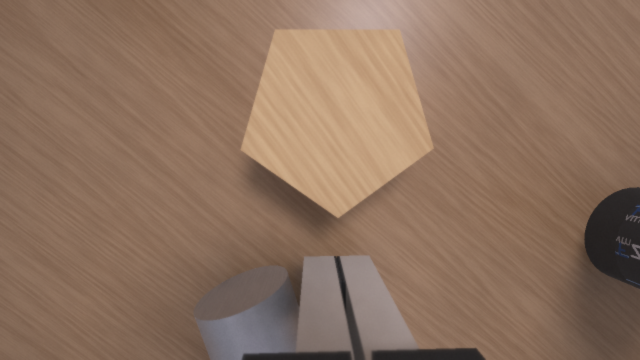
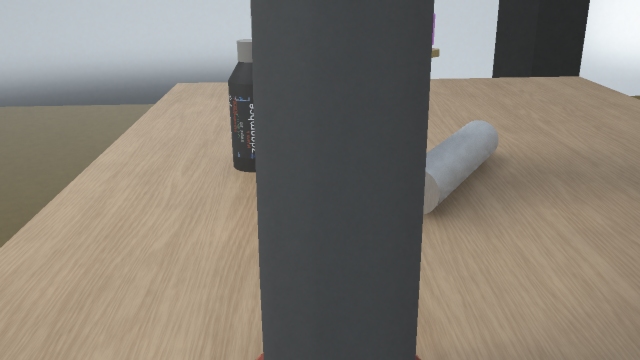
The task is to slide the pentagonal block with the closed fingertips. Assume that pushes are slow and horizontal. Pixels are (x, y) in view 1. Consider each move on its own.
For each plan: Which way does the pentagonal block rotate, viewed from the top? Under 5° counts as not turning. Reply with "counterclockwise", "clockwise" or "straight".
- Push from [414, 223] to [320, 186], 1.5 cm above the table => clockwise
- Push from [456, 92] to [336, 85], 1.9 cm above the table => counterclockwise
